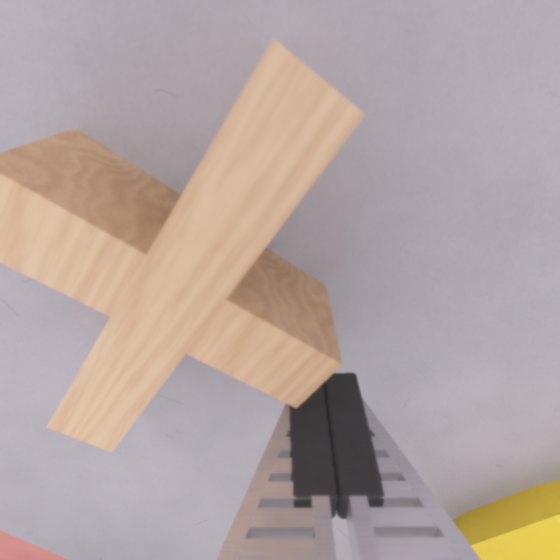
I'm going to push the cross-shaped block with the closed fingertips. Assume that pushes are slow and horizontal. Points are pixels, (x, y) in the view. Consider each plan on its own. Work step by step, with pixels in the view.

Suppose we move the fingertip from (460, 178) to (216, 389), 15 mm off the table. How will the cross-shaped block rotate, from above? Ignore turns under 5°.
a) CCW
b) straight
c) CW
Center of mass: (185, 268)
Looking along the push, its line passes 25 mm left of the center of mass.
Pushing on the left turns it clockwise.
Answer: c

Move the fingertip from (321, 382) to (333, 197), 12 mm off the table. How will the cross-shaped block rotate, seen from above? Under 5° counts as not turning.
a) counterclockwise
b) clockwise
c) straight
Center of mass: (185, 268)
Looking along the push, its line passes 30 mm right of the center of mass.
Pushing on the right turns it counterclockwise.
Answer: a
